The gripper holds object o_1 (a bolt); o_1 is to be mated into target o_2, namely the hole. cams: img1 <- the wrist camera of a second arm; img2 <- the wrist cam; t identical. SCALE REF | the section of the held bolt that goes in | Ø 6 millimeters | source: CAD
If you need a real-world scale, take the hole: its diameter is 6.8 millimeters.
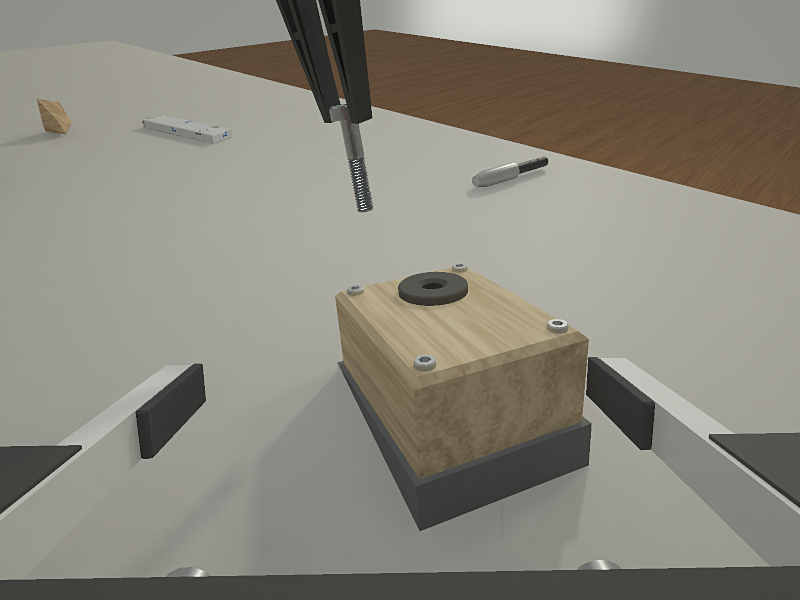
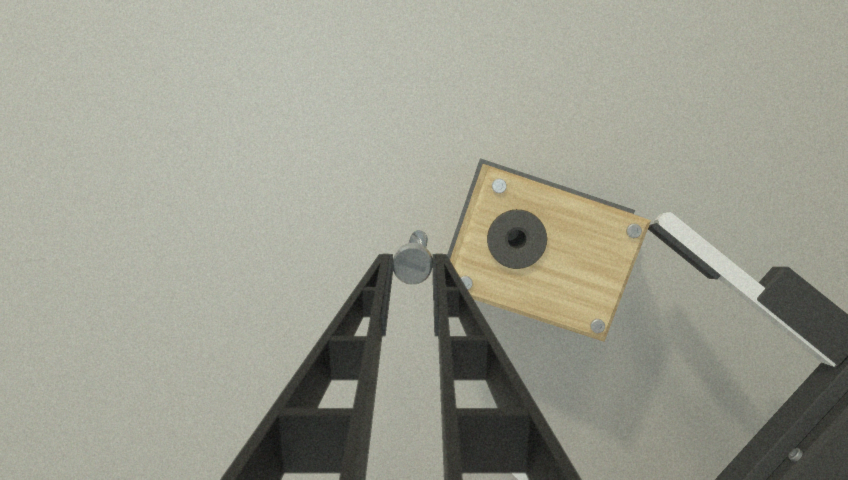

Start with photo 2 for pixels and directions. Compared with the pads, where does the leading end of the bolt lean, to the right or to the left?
right
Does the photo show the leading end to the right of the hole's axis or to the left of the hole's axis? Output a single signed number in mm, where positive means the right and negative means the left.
-35
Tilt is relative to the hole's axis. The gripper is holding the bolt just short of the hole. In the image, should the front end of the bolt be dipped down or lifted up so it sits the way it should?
down
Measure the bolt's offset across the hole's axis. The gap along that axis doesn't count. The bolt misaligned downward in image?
No
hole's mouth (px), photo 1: [432, 283]
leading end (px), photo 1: [365, 210]
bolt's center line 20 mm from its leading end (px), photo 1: [354, 151]
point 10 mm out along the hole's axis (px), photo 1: [431, 252]
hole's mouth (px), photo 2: [517, 239]
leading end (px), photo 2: [419, 238]
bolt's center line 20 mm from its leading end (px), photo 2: [415, 253]
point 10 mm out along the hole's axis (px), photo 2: [521, 244]
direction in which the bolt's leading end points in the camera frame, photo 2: [0.05, -0.22, 0.97]
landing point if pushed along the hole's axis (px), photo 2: [419, 231]
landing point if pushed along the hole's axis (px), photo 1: [370, 258]
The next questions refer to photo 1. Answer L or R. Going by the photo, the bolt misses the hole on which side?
L
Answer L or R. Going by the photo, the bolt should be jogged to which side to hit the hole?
R
